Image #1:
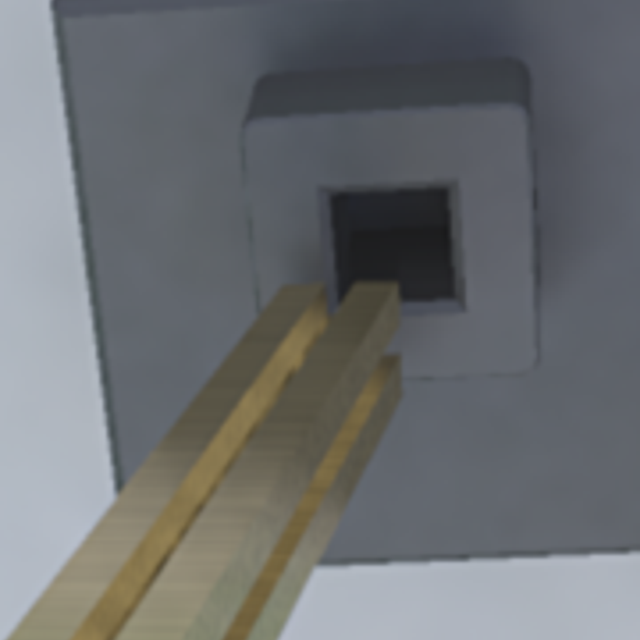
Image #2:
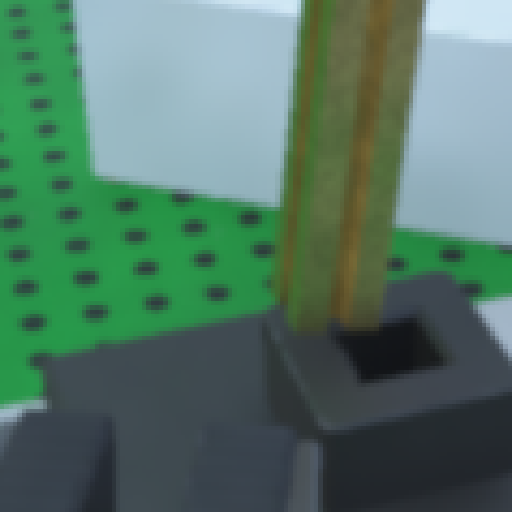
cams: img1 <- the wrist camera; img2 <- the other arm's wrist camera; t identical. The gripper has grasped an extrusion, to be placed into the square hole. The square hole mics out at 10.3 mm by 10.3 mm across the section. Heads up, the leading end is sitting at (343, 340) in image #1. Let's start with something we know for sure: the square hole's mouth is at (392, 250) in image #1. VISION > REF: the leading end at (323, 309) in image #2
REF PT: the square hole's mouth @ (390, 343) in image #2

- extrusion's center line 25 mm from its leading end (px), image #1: (295, 415)
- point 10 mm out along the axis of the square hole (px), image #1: (387, 293)
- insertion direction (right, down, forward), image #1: [0.08, -0.50, 0.86]
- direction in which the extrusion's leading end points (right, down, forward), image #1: [0.17, -0.36, 0.92]
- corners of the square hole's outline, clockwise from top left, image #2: (333, 327), (415, 309), (448, 360), (363, 379)
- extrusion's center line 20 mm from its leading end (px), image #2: (344, 149)
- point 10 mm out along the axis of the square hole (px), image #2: (391, 272)
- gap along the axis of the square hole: 3.4 mm
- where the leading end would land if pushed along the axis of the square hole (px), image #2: (324, 332)
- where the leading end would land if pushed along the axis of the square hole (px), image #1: (345, 325)
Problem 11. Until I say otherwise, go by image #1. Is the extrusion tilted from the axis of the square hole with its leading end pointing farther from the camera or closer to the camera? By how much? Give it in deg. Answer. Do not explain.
8 degrees farther
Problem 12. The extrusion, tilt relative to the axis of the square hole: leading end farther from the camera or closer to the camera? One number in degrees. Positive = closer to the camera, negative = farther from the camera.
-8
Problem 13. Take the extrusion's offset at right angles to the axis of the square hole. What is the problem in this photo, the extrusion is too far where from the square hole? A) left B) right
A
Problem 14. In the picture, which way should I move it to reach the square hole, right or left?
right
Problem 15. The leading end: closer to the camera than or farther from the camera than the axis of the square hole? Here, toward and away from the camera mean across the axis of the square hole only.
farther
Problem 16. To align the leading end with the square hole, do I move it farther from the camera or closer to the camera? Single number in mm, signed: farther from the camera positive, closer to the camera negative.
-7.4
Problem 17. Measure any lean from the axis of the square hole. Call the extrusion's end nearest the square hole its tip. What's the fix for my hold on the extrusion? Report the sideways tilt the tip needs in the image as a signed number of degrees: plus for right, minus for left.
-6°
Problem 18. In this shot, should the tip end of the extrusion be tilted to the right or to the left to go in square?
It should be tilted to the left.
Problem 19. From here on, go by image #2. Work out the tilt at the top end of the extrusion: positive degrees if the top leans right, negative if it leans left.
+7°
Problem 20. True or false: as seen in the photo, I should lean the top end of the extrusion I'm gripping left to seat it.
True
